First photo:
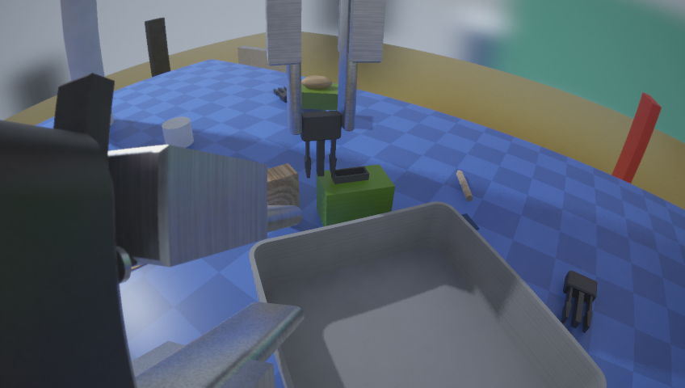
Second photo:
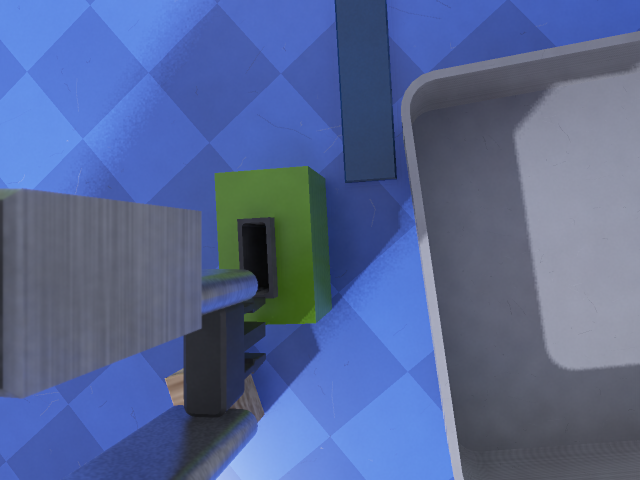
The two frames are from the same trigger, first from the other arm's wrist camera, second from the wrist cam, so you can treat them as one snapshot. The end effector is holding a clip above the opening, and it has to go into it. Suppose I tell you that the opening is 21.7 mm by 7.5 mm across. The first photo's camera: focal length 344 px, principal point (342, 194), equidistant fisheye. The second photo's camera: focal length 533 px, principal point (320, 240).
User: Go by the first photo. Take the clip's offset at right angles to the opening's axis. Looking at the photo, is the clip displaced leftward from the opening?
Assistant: Yes

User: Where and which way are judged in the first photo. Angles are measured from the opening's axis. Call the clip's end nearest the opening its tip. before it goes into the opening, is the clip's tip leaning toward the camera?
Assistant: no

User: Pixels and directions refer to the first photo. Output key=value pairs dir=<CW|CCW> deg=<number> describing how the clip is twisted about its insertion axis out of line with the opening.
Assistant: dir=CW deg=3

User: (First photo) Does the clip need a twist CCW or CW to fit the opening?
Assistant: It needs a 3° twist CCW.

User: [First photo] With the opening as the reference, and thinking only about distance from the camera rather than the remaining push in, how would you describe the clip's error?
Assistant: Closer to the camera than the target

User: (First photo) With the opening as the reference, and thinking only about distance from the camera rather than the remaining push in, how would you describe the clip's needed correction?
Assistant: Further from the camera

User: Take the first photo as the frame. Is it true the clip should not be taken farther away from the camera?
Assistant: No
